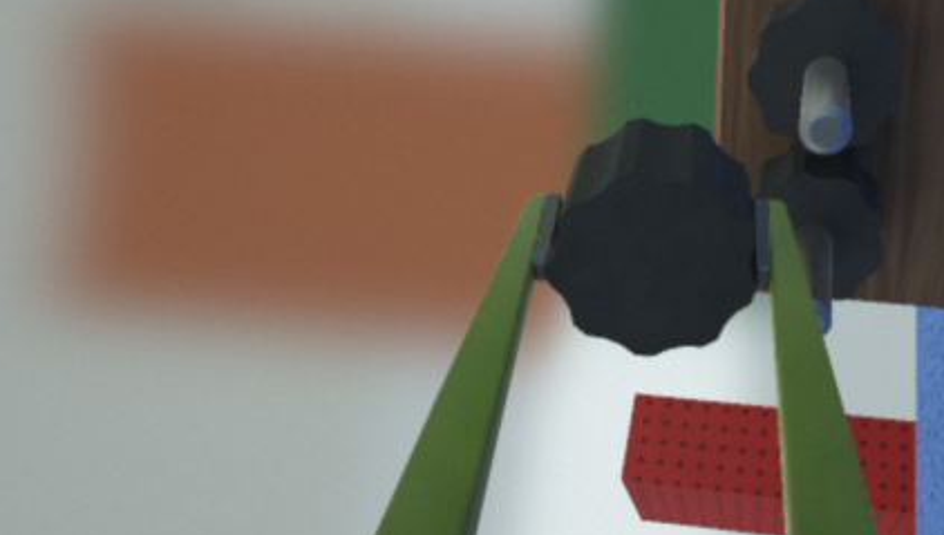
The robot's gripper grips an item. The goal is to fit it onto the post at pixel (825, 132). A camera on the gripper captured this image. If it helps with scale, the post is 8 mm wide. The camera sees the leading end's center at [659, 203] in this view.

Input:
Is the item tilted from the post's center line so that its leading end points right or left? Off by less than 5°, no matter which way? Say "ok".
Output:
Left
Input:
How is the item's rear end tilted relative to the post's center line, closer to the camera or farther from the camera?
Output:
Farther
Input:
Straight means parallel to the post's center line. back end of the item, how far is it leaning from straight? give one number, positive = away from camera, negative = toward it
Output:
+3.4°
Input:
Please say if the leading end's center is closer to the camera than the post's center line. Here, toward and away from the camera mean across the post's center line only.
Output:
No
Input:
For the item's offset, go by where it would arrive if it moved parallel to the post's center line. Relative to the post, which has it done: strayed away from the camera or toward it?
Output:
away
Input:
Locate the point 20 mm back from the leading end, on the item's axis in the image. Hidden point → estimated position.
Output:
[652, 268]
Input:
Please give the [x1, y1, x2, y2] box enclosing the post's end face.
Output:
[809, 116, 841, 147]
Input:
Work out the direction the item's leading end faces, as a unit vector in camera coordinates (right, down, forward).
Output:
[0.01, -0.46, 0.89]
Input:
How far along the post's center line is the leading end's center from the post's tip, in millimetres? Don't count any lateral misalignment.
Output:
2.2 mm
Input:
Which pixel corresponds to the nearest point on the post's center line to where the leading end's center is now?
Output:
[825, 136]
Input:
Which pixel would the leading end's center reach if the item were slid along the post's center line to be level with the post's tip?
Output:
[662, 198]
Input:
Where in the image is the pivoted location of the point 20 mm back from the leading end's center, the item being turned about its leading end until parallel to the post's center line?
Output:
[635, 257]
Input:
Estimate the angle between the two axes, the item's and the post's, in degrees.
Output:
8.5°
